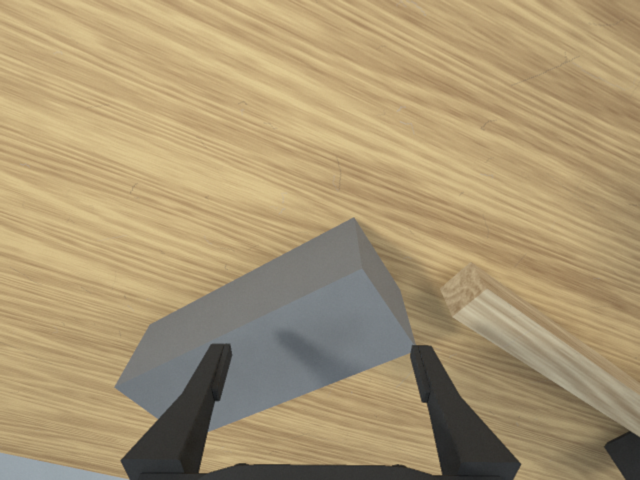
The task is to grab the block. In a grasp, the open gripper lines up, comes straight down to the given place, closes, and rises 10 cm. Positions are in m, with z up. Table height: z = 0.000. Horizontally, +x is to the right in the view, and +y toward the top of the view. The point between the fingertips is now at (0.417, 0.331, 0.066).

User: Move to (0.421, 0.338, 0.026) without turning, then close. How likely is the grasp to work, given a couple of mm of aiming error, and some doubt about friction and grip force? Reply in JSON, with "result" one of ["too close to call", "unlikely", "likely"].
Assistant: {"result": "unlikely"}

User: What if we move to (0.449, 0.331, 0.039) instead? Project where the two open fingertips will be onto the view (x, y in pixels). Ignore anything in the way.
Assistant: (322, 298) and (474, 299)

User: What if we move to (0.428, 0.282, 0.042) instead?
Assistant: (278, 382) and (410, 383)

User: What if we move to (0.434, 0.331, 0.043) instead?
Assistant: (286, 305) and (441, 306)

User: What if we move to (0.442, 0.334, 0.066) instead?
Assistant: (303, 343) and (485, 344)

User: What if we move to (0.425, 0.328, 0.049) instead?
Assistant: (262, 321) and (421, 322)

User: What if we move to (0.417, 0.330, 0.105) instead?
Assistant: (200, 467) and (440, 469)
